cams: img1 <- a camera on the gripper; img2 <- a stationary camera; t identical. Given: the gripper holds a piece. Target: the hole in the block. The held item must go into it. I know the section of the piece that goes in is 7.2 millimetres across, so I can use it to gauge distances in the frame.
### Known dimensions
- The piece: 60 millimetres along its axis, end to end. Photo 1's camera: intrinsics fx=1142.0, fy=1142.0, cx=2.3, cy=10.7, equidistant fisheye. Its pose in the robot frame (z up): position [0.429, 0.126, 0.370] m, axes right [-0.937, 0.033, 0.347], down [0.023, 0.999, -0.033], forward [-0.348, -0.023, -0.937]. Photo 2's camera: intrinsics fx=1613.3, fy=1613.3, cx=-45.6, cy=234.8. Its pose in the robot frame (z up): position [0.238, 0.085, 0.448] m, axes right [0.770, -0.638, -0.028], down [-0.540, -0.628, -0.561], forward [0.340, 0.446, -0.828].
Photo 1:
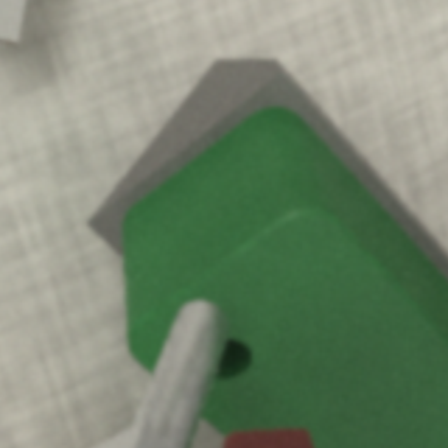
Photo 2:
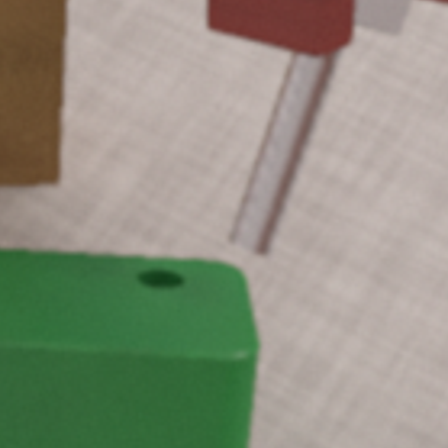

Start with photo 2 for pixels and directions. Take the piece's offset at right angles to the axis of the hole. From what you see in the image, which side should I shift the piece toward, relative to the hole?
The left
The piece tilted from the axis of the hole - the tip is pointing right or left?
Left
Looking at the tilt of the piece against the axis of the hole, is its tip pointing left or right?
Left
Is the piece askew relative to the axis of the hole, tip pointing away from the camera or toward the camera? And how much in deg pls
Toward, 10°
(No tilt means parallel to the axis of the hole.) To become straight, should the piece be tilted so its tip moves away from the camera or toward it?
It should be tilted so its tip moves away from the camera.
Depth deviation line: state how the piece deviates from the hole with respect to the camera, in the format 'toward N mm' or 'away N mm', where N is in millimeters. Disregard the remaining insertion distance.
toward 3.9 mm
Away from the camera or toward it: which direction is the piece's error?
Toward the camera.
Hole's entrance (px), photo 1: [225, 359]
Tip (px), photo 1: [202, 324]
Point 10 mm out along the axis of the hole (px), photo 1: [232, 405]
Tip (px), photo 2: [250, 247]
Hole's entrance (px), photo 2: [160, 279]
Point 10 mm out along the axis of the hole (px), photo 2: [165, 220]
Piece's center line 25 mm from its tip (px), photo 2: [304, 91]
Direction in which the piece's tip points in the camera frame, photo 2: [-0.28, 0.93, 0.24]
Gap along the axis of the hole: 8.3 mm
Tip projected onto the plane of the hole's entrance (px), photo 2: [245, 296]
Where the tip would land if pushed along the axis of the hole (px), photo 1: [197, 287]
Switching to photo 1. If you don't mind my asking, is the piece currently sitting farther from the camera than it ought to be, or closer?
closer
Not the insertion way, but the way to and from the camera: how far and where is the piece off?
13.6 mm too close to the camera
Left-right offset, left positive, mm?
2.5 mm
